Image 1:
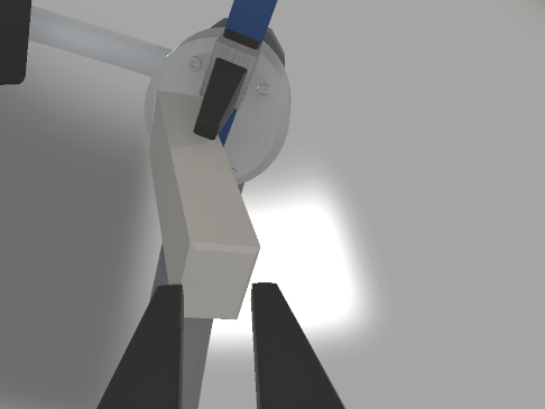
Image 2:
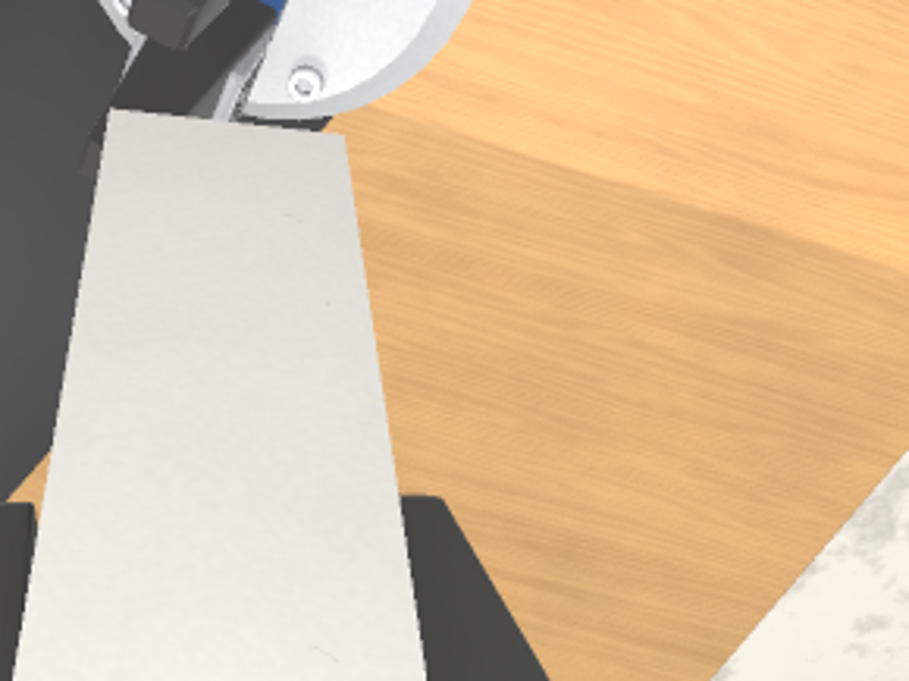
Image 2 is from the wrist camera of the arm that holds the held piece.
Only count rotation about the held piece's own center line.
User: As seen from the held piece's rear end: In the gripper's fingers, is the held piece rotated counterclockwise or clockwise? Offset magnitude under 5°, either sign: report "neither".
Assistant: Clockwise
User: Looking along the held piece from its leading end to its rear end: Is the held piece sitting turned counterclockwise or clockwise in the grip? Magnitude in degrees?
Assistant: Counterclockwise, 7.6°
